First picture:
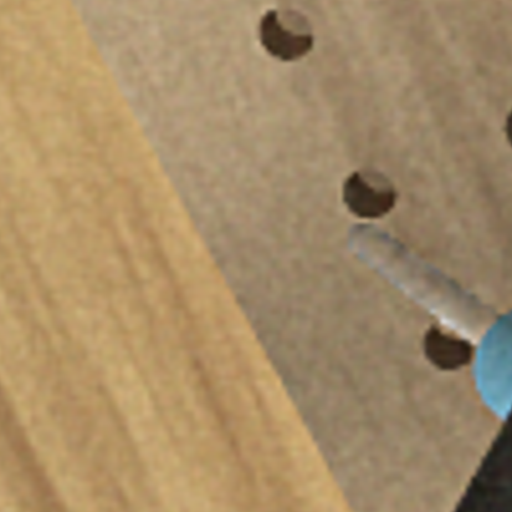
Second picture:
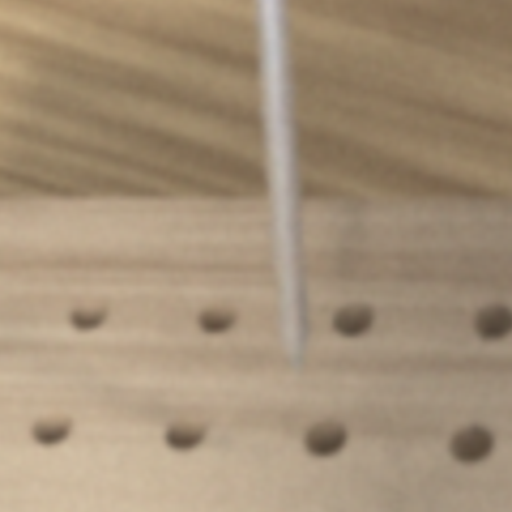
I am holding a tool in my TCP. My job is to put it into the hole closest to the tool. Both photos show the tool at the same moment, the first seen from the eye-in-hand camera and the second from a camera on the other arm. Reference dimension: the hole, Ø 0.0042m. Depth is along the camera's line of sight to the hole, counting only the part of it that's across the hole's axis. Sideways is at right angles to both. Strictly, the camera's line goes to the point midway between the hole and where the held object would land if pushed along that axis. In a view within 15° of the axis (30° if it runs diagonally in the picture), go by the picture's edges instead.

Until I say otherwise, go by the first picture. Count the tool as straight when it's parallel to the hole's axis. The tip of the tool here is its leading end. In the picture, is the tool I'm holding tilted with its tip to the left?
Yes
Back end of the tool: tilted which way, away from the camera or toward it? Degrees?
Toward the camera, 18°
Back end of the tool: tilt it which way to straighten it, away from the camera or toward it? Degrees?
Away from the camera, 18°
